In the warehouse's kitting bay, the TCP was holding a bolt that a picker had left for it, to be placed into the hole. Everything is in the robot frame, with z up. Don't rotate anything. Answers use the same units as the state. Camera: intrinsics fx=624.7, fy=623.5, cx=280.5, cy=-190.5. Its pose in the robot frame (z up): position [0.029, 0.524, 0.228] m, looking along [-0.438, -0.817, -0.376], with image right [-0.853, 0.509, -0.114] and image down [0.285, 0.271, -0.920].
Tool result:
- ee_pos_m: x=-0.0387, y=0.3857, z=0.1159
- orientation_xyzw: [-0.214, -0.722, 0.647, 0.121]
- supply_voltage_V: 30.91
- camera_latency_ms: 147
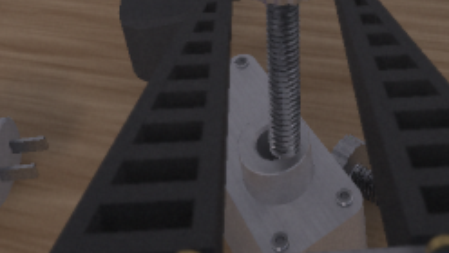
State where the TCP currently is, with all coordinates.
x=-0.0387, y=0.3857, z=0.1159
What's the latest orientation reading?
[-0.214, -0.722, 0.647, 0.121]
